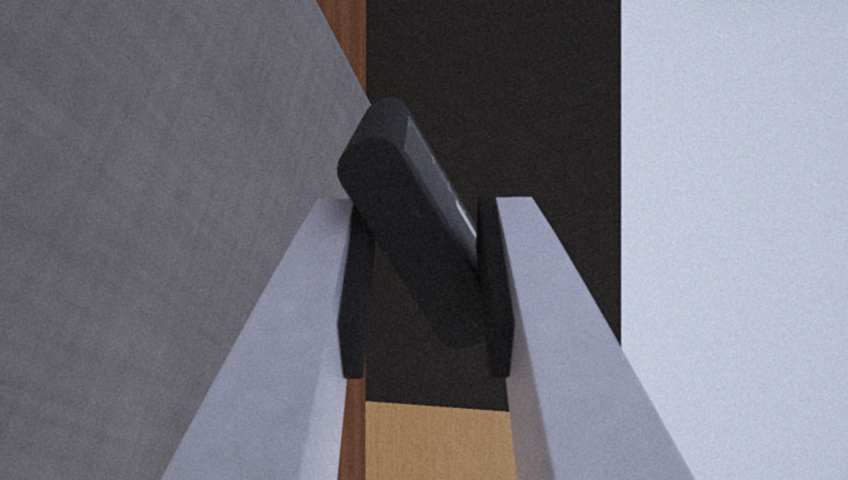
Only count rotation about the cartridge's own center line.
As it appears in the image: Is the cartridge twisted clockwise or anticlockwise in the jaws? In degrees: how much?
30° anticlockwise

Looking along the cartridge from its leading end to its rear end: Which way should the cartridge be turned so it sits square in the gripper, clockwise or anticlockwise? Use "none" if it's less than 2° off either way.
anticlockwise
